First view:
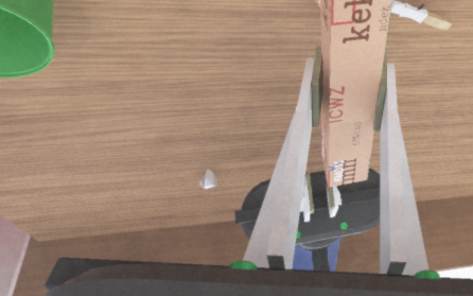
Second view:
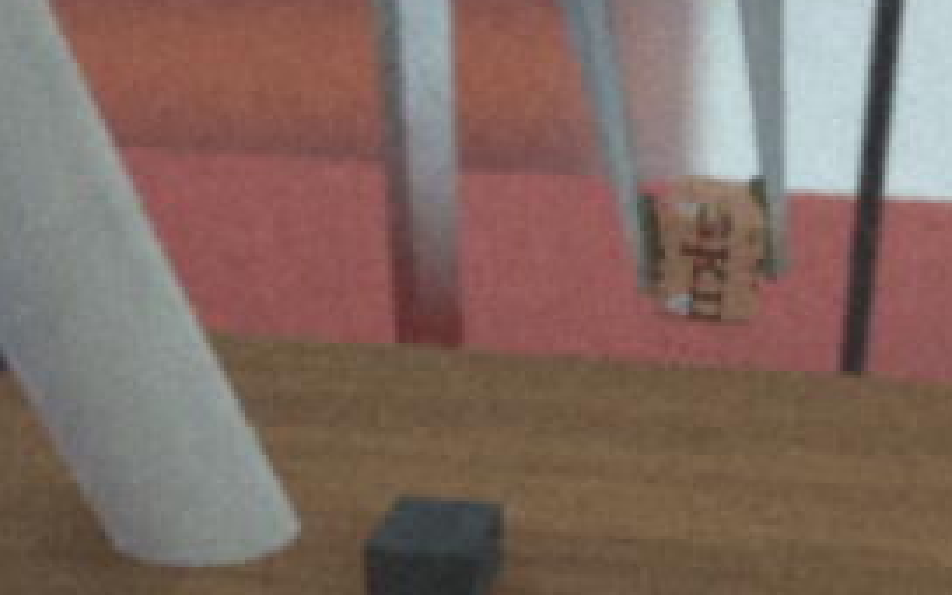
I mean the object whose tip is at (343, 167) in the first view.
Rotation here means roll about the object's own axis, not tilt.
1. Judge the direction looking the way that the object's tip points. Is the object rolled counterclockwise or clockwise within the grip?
counterclockwise
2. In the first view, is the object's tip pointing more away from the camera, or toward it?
away
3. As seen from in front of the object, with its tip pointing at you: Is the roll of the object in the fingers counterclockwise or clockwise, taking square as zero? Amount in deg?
clockwise, 15 degrees
